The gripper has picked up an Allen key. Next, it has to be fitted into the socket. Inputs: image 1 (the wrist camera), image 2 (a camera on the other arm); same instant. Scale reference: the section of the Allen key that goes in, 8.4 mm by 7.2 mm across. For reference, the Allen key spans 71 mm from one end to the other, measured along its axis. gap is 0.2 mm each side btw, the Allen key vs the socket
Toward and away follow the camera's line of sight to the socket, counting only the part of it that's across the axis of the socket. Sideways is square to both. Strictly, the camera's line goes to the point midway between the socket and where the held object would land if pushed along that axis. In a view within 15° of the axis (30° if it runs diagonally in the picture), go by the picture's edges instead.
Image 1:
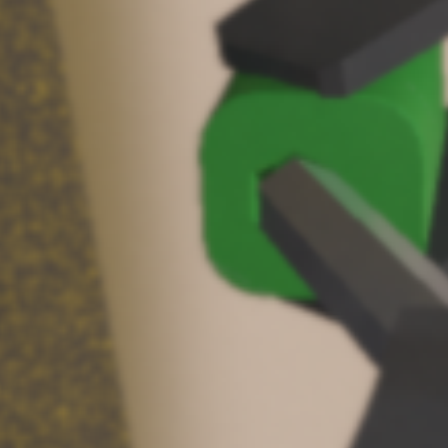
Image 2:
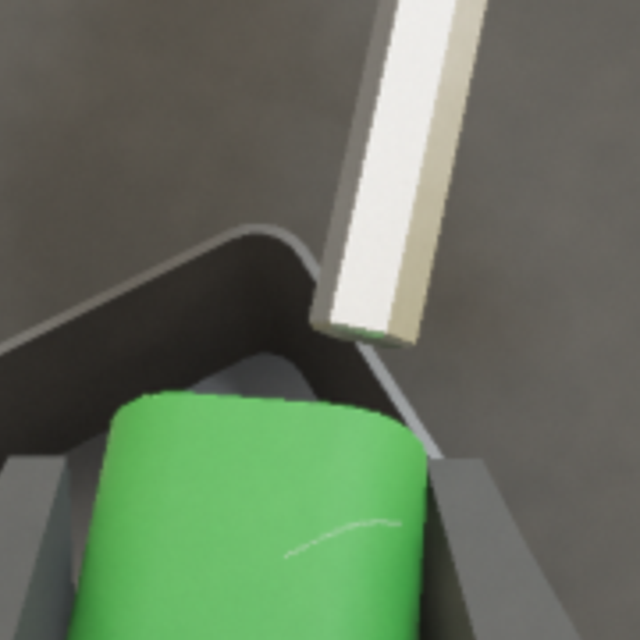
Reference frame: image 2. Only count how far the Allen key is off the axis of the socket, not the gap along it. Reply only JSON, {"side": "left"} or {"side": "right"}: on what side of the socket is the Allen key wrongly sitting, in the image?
{"side": "right"}
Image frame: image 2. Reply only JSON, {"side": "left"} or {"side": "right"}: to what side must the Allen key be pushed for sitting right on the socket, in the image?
{"side": "left"}
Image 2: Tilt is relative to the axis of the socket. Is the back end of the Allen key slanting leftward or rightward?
It slants rightward.
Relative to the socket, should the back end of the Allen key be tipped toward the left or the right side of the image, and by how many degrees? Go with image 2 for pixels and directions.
Toward the left side, 5 degrees
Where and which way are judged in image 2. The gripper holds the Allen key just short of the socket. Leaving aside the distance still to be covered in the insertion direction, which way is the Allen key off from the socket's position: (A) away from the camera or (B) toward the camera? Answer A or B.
B
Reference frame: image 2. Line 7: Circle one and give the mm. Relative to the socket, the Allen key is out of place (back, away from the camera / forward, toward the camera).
Forward, toward the camera, 2.5 mm
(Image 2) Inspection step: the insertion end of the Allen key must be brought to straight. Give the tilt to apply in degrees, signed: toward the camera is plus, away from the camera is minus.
24°
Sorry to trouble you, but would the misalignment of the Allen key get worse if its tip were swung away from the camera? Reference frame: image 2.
Yes
